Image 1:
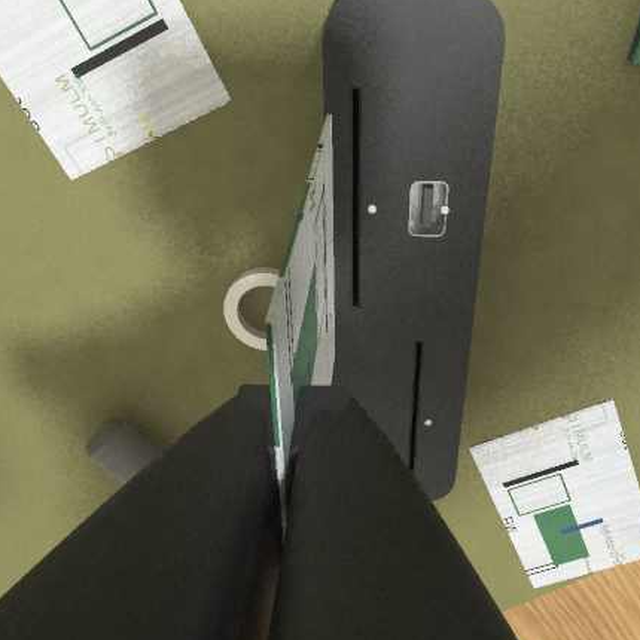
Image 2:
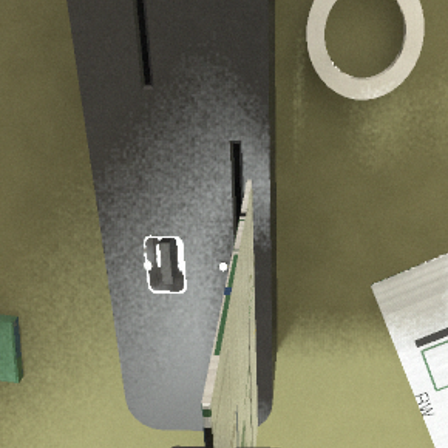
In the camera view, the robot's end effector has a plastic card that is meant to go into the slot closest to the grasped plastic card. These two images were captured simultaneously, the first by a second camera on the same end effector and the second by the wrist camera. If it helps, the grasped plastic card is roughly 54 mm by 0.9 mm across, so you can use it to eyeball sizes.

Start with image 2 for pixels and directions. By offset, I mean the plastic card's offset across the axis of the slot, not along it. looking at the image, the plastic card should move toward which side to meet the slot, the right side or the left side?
the left side

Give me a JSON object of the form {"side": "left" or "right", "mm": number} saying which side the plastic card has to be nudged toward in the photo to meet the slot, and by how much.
{"side": "left", "mm": 4.7}
